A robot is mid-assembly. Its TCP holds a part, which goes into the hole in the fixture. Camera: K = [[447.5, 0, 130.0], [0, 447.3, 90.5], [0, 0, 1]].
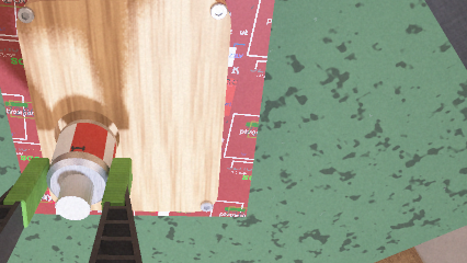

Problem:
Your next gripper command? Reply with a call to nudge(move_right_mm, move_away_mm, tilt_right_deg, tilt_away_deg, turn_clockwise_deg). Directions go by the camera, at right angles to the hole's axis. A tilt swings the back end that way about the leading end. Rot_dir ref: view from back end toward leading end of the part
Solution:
nudge(-1.0, 4.5, 0, 0, 0)
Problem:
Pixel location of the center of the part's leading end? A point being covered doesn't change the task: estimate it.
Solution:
(88,140)
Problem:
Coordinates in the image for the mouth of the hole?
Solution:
(86,137)
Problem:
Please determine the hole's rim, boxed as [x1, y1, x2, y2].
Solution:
[54, 110, 119, 161]
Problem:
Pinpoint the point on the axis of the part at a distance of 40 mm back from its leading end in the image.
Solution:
(73,204)
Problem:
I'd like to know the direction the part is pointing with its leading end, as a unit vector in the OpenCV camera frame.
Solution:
[0.06, -0.54, 0.84]
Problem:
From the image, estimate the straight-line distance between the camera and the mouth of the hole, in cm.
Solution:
22.0 cm
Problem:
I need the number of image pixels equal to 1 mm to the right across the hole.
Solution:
2.1
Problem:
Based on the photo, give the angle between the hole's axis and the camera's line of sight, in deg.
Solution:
40 degrees
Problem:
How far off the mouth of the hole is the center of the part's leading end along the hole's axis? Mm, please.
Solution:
7.5 mm
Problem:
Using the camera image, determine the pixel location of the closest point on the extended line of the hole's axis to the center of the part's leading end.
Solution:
(84,146)
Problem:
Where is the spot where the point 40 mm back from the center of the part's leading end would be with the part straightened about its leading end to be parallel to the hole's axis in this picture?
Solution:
(73,204)
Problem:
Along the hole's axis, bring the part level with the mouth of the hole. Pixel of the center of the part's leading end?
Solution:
(90,130)
